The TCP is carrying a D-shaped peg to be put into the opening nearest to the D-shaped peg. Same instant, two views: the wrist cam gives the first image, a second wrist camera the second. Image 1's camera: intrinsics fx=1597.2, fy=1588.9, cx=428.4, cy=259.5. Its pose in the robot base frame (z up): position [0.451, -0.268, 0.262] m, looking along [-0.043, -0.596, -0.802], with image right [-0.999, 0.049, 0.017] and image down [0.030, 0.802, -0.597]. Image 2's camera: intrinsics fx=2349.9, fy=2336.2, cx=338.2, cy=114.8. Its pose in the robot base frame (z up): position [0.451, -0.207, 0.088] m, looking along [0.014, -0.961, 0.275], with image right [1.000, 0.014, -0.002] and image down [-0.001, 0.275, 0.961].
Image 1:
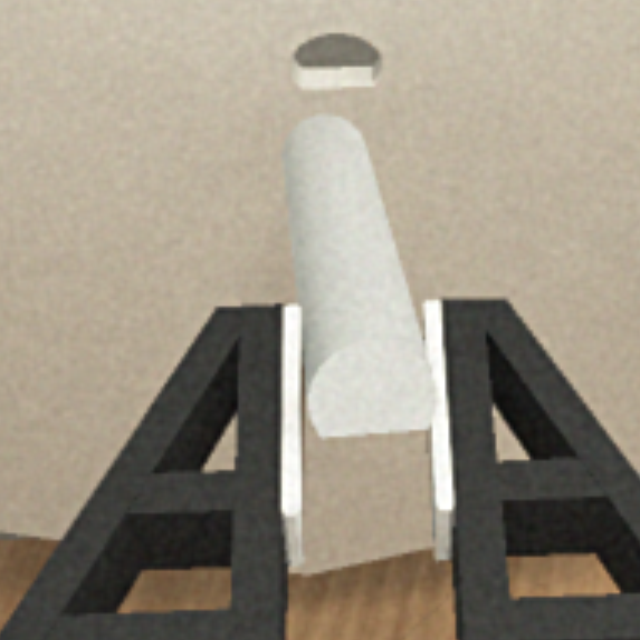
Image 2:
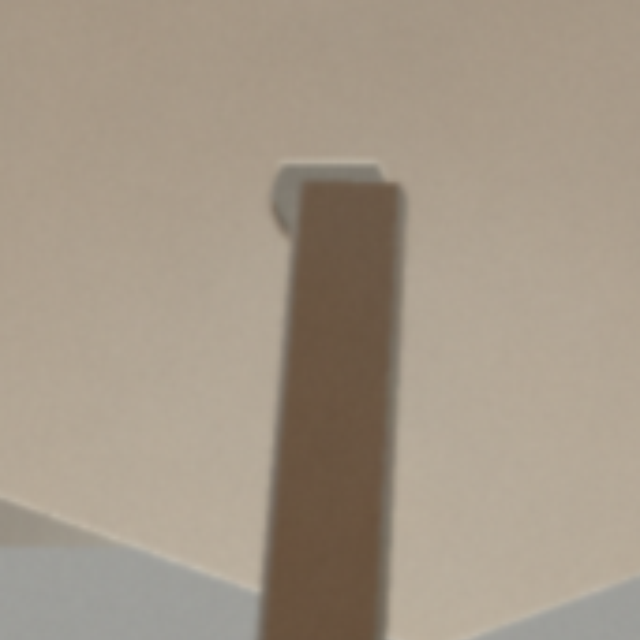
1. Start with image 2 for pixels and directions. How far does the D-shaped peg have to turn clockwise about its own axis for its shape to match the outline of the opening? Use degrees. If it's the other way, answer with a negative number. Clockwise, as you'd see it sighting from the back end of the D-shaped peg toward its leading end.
0
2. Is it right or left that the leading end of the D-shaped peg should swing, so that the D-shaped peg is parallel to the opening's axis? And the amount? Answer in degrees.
Left, 5 degrees
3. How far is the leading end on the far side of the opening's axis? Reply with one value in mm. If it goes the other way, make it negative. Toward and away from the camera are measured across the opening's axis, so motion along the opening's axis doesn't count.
-2.7
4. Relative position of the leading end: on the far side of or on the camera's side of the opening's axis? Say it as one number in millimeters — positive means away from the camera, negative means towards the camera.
-2.7
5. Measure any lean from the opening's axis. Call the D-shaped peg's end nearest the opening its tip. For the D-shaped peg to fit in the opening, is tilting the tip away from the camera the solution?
Yes
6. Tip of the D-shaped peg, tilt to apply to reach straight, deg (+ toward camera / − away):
-33°
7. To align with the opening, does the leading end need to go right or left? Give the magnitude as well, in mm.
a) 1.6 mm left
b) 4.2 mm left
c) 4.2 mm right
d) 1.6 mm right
a
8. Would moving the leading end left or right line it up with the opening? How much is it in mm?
Left, 1.6 mm
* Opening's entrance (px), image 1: [336, 67]
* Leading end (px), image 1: [324, 155]
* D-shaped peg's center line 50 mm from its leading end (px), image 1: [363, 351]
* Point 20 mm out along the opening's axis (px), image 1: [340, 222]
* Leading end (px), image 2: [350, 201]
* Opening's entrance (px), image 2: [329, 197]
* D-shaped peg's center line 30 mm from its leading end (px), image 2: [326, 561]
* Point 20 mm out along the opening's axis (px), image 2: [332, 286]
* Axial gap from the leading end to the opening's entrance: 9.4 mm
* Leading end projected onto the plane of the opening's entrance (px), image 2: [348, 163]
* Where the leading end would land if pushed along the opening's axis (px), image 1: [323, 85]
